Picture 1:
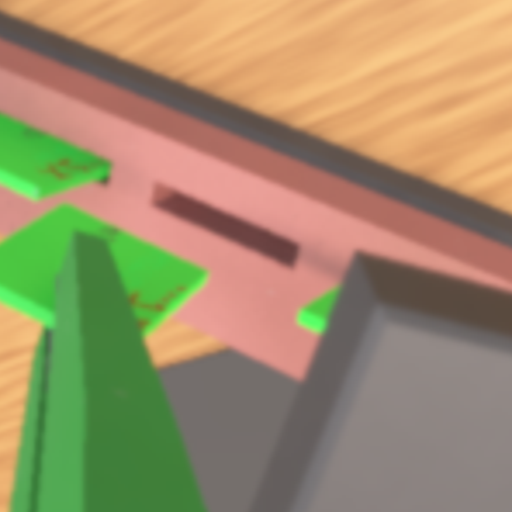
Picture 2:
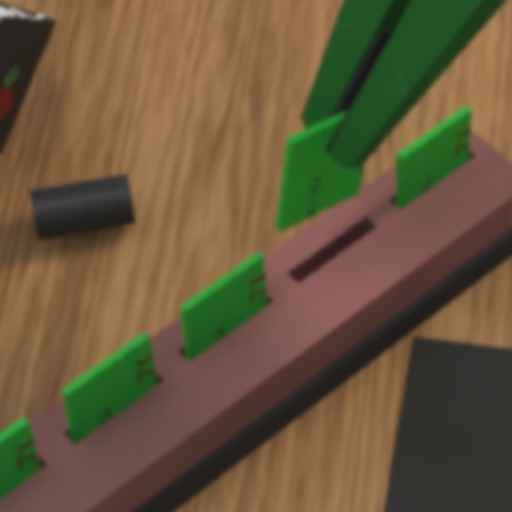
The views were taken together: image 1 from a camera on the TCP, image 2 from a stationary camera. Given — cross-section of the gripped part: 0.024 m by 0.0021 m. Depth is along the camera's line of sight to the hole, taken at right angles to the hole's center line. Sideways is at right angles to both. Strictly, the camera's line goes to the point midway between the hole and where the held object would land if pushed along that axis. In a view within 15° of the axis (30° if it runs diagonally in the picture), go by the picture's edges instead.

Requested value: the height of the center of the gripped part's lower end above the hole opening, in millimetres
20.1 mm

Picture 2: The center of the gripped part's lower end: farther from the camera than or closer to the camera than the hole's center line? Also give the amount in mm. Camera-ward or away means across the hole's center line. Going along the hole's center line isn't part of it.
Closer, 2.6 mm

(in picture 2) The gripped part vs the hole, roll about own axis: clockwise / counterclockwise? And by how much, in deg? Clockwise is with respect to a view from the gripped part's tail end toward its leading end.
Clockwise, 5°

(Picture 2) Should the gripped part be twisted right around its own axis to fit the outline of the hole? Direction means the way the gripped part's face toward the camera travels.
Yes

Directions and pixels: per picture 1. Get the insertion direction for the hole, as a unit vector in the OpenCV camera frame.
[0.53, -0.15, 0.83]

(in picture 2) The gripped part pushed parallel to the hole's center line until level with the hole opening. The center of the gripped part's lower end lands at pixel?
(319, 258)

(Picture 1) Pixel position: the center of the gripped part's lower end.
(134, 241)

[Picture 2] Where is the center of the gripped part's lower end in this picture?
(317, 210)

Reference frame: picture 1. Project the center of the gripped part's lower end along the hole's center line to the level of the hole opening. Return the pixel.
(198, 213)

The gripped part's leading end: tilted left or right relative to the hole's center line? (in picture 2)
Left

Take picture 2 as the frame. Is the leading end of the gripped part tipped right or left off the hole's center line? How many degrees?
Left, 7°

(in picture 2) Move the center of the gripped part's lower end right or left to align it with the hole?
Right

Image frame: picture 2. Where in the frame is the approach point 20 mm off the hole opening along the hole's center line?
(331, 201)

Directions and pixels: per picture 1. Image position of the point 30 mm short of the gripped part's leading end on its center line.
(44, 308)

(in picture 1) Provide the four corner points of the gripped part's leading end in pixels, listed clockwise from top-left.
(64, 201), (210, 270), (205, 283), (61, 213)

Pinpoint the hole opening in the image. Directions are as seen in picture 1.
(222, 224)

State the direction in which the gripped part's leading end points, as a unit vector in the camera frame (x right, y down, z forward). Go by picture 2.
[-0.15, 0.68, 0.71]

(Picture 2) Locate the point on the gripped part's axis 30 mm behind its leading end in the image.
(330, 126)

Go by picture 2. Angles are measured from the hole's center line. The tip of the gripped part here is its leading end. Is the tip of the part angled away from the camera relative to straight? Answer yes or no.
no

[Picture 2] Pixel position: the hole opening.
(332, 249)
